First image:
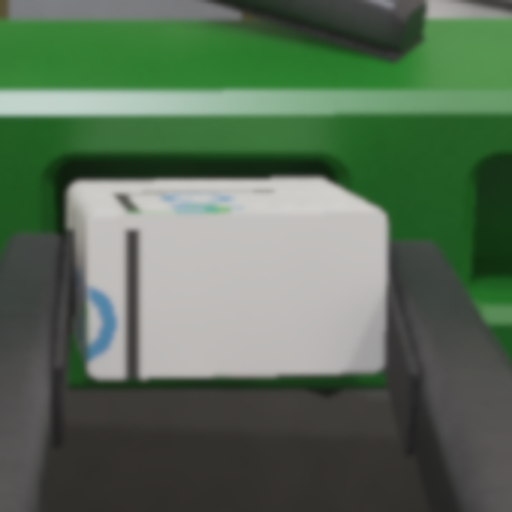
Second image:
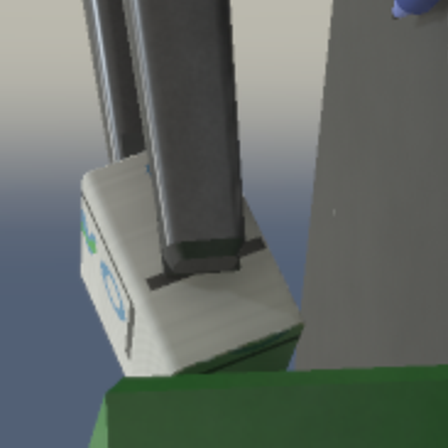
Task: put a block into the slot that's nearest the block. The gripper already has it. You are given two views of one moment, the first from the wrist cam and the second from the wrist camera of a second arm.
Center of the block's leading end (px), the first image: [200, 253]
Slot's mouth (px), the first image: [195, 239]
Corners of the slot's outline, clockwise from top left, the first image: [53, 165], [338, 164], [333, 312], [56, 312]
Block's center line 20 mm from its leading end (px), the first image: [229, 285]
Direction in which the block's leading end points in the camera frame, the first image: [-0.10, -0.01, 1.00]
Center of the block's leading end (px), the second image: [227, 391]
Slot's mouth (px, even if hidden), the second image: [236, 429]
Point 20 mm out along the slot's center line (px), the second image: [223, 260]
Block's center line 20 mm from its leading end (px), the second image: [158, 242]
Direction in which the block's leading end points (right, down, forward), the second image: [0.39, 0.87, -0.29]
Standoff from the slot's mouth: 5 mm
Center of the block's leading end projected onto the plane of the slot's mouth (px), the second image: [229, 430]
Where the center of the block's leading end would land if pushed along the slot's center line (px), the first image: [199, 234]
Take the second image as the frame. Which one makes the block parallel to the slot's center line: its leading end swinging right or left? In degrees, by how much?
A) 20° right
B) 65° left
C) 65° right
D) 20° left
D
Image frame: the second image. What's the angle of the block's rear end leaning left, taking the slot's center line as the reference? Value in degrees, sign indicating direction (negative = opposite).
20
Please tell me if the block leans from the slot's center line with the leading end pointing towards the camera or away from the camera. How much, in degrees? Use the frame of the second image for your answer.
Towards, 4°
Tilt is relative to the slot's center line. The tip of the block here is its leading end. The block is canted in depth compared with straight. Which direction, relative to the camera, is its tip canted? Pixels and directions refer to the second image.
Toward the camera
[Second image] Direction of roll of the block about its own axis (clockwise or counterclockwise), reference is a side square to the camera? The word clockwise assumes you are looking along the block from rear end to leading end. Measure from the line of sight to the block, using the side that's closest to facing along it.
Counterclockwise
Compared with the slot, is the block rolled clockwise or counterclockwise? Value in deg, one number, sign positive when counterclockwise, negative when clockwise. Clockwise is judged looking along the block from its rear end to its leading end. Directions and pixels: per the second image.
-1
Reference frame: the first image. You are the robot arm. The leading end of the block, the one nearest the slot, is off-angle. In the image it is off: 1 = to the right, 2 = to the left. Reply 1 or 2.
2
